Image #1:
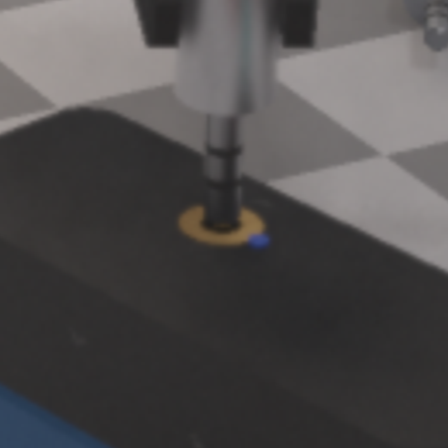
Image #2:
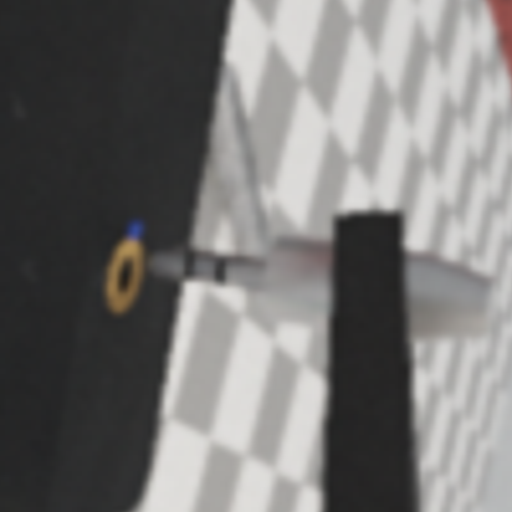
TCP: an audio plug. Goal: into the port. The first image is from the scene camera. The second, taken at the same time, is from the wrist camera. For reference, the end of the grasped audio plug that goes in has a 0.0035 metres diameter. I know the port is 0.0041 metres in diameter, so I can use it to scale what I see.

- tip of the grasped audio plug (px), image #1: (221, 220)
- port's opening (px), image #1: (221, 224)
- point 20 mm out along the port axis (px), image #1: (224, 35)
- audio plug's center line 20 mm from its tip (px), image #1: (226, 34)
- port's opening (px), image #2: (125, 275)
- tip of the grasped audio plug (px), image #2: (153, 259)
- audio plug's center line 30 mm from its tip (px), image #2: (423, 298)
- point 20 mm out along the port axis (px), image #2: (301, 309)
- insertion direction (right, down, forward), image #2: [-0.96, -0.17, 0.24]
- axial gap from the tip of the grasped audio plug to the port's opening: 2.0 mm
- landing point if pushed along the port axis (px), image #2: (136, 256)
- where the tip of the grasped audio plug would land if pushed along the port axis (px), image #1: (221, 238)

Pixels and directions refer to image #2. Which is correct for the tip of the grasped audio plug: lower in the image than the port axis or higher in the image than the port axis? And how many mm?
higher, 2.2 mm

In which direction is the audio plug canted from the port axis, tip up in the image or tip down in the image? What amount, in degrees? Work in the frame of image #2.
down, 3 deg

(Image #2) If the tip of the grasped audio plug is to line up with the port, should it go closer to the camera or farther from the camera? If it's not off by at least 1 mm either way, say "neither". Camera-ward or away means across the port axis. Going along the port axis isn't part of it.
closer

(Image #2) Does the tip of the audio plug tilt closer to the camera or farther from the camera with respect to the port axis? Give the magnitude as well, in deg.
closer, 2 deg

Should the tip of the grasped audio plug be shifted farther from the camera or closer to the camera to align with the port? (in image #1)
farther

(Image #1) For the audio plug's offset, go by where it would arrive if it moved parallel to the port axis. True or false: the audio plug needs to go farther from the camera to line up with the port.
True
